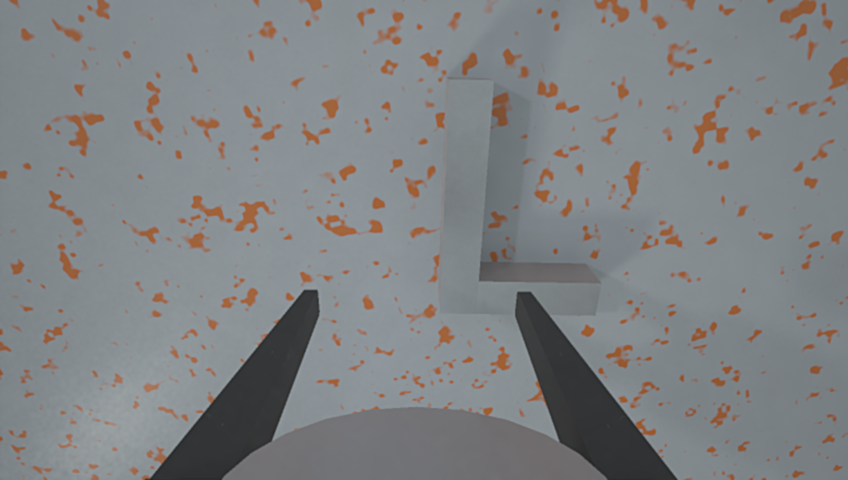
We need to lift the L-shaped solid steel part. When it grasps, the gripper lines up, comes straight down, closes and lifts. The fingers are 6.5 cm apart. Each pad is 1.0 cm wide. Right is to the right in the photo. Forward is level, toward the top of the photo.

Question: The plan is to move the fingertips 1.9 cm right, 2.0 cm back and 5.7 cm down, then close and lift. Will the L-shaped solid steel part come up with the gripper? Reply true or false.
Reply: false

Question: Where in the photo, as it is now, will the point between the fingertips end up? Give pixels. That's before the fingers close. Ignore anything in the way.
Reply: (459, 277)

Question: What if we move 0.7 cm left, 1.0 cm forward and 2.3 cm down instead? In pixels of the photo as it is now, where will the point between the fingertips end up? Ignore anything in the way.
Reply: (399, 245)

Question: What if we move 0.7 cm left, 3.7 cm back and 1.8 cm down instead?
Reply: (401, 360)

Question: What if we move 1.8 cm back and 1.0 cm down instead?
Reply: (418, 331)

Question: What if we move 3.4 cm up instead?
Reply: (417, 368)

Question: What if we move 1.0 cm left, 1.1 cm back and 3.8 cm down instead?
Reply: (393, 278)

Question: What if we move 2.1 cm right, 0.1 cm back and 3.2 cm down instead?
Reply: (470, 263)

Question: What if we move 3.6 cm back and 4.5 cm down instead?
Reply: (418, 320)
